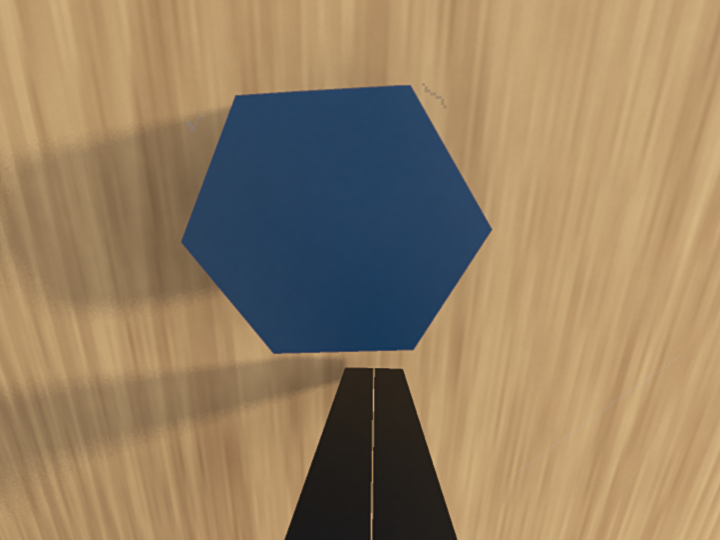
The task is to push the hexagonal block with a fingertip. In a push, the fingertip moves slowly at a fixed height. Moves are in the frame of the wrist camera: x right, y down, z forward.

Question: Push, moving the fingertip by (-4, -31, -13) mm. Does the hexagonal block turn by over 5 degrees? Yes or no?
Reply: No

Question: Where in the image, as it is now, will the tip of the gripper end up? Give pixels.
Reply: (357, 246)
